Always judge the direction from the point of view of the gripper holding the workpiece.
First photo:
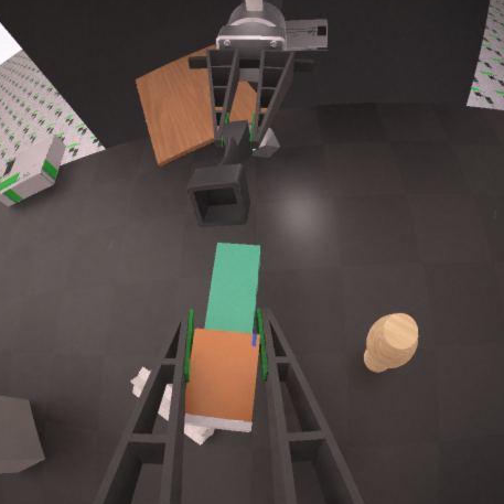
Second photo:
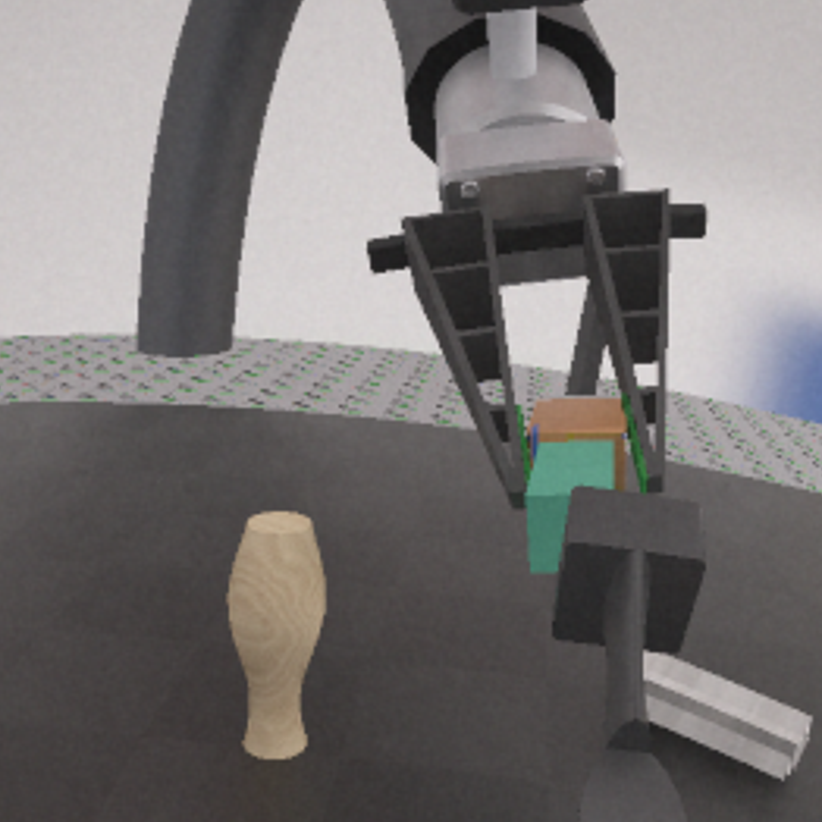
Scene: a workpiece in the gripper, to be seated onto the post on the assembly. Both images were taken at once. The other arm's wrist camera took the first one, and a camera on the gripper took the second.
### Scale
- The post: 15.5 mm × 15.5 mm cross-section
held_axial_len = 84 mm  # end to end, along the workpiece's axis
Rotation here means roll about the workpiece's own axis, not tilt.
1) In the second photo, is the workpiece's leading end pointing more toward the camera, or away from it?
Away
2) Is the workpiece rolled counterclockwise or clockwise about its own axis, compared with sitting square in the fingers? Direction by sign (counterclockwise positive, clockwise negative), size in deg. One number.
-10
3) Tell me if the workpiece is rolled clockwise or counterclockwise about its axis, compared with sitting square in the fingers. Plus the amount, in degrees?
10° clockwise
